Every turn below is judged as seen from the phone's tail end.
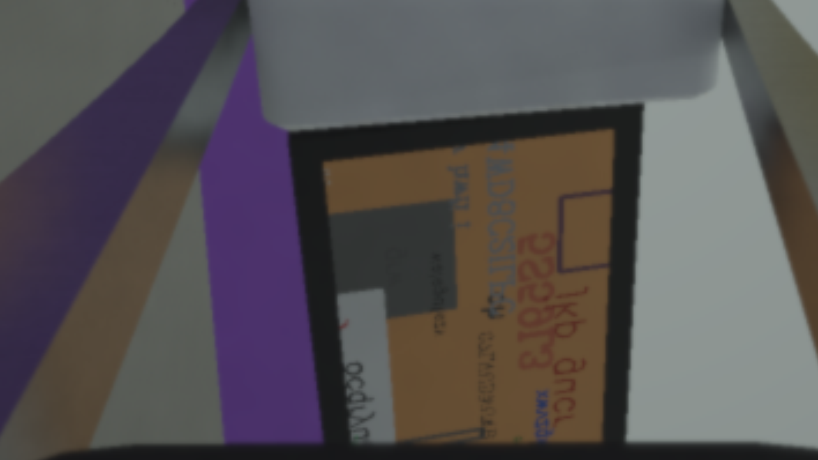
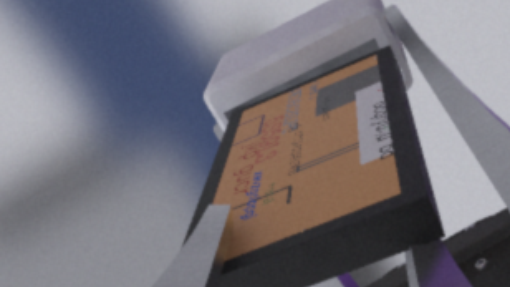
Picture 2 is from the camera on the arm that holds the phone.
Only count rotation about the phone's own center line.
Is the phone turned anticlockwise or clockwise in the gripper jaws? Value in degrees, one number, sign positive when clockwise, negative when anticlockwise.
-24
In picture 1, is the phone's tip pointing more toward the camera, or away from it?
Toward
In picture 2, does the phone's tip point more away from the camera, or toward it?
Away
